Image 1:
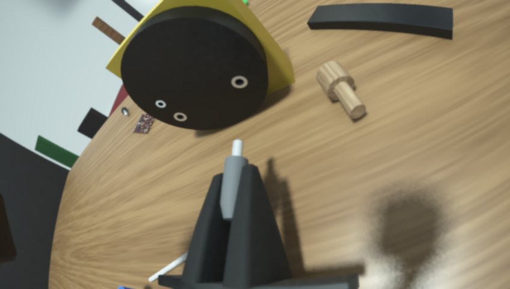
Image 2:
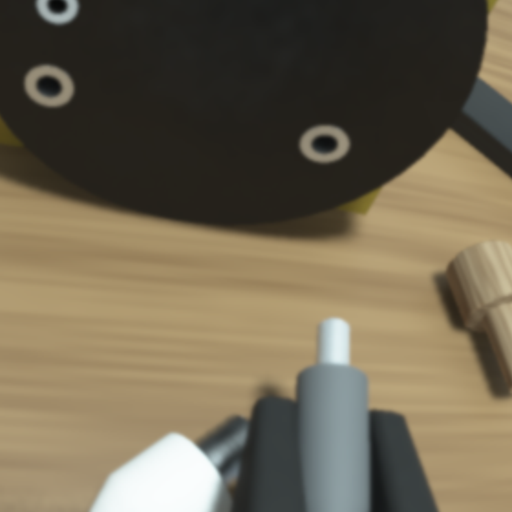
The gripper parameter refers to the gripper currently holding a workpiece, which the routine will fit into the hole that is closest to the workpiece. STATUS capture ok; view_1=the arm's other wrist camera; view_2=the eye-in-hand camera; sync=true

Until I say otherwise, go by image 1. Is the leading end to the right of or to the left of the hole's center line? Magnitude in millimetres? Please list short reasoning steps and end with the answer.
Leading end at (238, 141), hole at (239, 82)
Gap along the axis ≈ 44.1 mm
Pushed straight in, it lands at (240, 81)
Its miss has a component of 1.2 px to the right
Scale that way ≈ 1.6 px/mm
Offset = 1.2 / 1.6 = 0.7 mm
=> 0.7 mm right
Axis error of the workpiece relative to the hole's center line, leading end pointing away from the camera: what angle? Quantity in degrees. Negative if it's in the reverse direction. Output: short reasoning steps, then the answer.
If it were straight, the workpiece would be seen about 58° from end-on
It's seen about 59° from end-on
Its rear end leans 59 - 58 = 1° further from the camera, so its leading end points nearer to the camera
=> -1
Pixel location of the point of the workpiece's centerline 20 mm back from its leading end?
(235, 178)
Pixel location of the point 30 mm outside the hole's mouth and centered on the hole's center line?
(237, 119)
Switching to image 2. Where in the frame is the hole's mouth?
(324, 144)
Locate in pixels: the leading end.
(333, 324)
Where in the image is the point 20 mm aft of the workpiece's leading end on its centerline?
(331, 432)
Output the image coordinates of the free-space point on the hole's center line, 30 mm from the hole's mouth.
(327, 257)
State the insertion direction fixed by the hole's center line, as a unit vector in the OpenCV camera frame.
[-0.08, -0.84, 0.53]
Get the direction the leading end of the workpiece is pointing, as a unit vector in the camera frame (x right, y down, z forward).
[-0.03, -0.83, 0.56]
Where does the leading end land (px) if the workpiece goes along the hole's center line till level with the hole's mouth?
(328, 145)
